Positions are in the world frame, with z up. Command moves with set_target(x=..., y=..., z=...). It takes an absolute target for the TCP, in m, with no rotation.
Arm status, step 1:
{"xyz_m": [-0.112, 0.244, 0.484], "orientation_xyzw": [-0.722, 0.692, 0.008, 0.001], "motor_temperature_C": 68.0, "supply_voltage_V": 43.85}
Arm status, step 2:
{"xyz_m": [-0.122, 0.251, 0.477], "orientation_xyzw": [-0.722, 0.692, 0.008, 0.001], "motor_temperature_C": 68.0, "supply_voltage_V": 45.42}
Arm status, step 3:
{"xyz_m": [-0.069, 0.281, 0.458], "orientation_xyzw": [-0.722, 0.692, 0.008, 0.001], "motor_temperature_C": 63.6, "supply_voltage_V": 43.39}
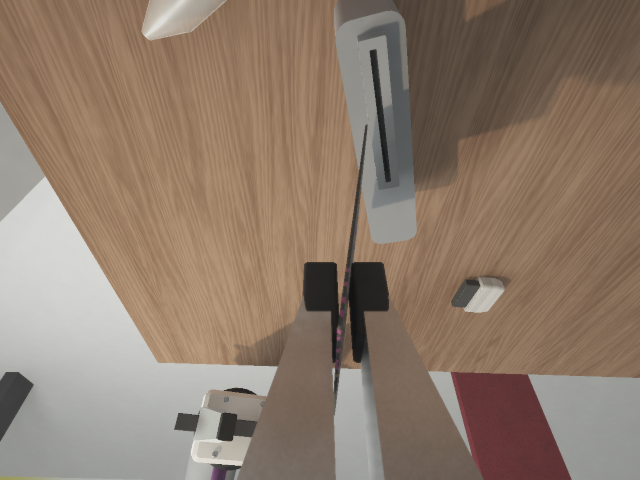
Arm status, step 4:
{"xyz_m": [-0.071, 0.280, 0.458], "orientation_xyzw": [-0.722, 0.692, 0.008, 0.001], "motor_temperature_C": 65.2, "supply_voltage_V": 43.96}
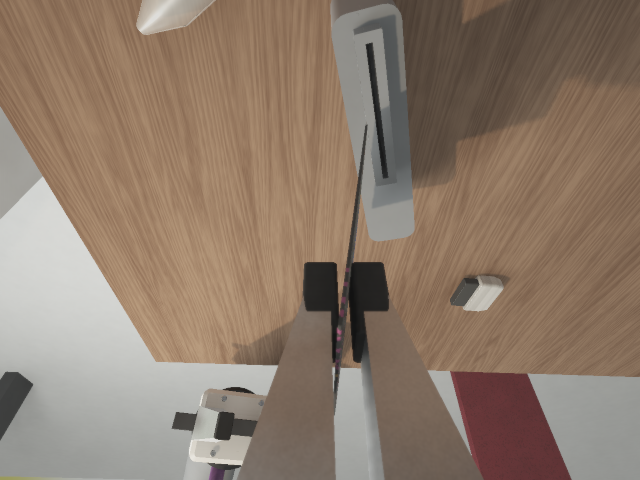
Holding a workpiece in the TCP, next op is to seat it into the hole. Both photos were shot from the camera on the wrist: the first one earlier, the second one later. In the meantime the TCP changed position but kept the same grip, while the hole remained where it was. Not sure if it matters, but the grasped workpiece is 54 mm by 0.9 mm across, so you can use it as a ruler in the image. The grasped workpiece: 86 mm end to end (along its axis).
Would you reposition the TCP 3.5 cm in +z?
set_target(x=-0.071, y=0.280, z=0.493)
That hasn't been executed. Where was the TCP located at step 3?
[-0.069, 0.281, 0.458]
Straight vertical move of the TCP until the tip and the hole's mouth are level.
set_target(x=-0.071, y=0.280, z=0.452)
